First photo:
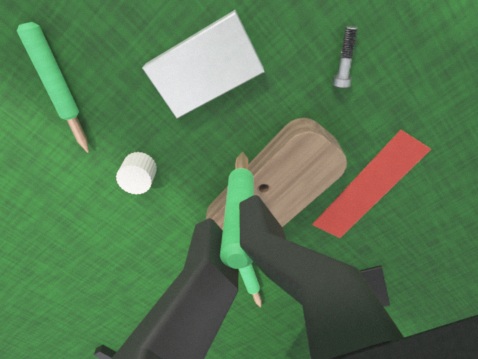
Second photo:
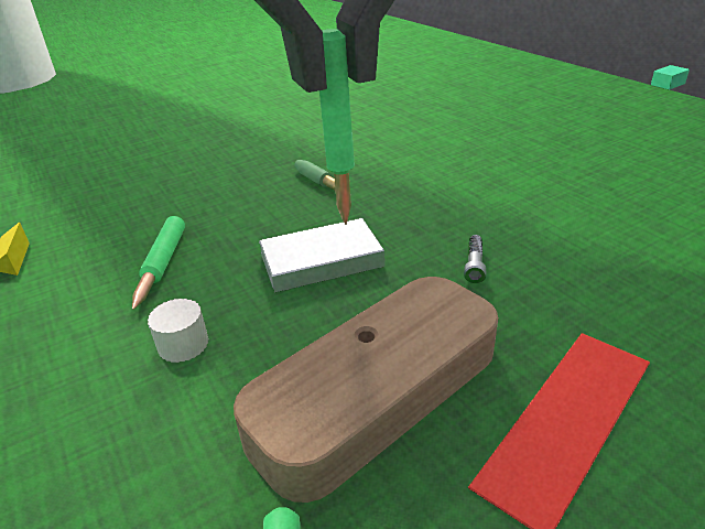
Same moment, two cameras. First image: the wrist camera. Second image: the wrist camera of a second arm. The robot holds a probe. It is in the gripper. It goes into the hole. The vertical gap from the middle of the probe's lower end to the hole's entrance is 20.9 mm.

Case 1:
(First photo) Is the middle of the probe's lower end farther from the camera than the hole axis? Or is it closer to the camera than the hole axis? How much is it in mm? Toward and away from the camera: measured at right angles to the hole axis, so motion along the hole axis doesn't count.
36 mm closer
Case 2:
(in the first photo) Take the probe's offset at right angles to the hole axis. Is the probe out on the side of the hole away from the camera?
No
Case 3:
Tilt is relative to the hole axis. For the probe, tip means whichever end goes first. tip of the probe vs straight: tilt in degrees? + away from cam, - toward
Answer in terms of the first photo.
+3.1°
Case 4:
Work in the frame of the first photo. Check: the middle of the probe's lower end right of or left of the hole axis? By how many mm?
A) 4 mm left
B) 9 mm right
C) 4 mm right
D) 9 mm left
D
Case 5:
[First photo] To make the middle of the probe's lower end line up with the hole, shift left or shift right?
right
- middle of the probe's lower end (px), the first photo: (242, 152)
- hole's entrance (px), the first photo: (263, 189)
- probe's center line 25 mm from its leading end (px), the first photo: (241, 181)
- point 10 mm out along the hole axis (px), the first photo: (265, 200)
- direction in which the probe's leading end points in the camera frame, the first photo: [0.03, -0.51, 0.86]
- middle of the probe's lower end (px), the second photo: (345, 224)
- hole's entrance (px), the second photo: (366, 334)
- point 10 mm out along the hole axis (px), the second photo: (365, 311)
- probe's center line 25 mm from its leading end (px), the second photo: (340, 161)
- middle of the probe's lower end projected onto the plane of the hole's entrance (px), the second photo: (348, 270)
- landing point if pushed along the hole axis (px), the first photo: (242, 132)
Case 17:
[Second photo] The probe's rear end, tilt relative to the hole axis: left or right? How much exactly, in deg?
1.2° left
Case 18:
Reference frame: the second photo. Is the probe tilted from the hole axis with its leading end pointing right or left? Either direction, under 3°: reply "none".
none
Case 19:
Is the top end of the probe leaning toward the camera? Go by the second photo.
No
